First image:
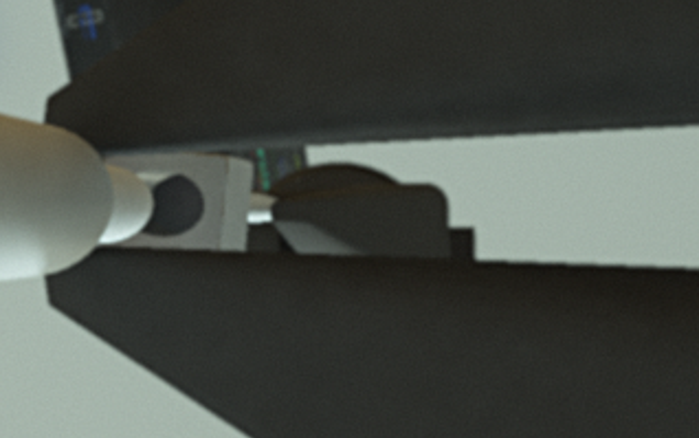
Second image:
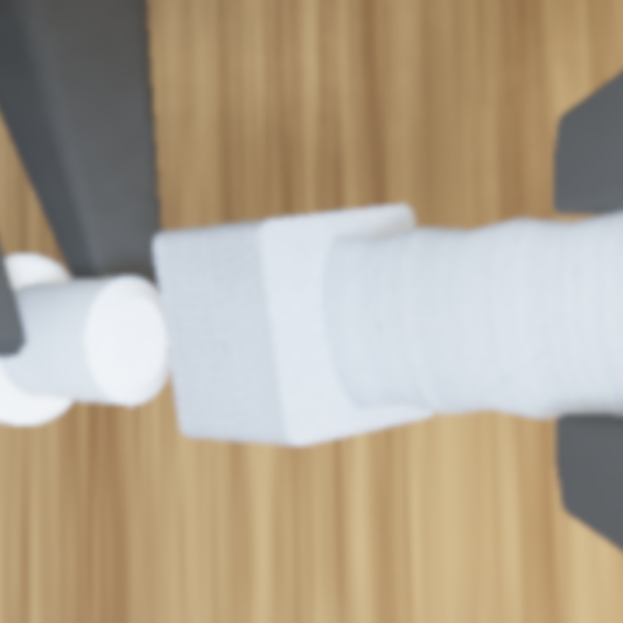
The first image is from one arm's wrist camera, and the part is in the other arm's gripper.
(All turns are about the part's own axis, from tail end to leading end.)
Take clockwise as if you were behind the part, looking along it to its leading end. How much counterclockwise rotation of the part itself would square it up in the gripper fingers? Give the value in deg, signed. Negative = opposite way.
-8

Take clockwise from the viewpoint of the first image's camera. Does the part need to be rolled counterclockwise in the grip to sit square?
Yes

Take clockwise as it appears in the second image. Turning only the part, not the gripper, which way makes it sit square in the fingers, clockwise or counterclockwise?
Clockwise
